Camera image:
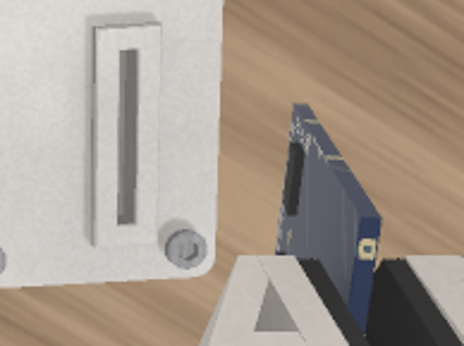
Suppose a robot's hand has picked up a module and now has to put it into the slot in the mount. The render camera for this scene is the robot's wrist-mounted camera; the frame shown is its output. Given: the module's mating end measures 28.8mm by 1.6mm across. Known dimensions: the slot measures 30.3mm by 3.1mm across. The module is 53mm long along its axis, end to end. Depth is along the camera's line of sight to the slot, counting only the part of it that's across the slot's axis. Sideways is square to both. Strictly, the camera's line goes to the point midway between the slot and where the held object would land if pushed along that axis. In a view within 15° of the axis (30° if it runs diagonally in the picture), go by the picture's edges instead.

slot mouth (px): [128, 138]
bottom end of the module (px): [286, 210]
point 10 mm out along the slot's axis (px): [151, 149]
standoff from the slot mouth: 0.0431 m
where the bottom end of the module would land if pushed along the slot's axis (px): [156, 150]

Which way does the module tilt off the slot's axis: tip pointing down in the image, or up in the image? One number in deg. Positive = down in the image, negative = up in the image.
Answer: -12

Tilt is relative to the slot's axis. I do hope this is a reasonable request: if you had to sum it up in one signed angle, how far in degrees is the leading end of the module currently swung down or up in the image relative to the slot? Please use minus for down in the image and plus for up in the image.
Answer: +12°

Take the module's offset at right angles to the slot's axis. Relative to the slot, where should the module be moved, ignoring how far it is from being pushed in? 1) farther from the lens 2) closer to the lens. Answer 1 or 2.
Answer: 2

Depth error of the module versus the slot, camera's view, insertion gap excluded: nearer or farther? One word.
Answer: farther

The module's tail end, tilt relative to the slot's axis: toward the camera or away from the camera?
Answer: toward

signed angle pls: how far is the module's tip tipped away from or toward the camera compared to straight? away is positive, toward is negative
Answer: +19°

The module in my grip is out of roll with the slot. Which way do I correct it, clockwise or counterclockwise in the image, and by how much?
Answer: Counterclockwise, by 3°.

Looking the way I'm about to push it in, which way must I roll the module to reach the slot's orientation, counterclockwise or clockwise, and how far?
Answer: Counterclockwise, 3°.
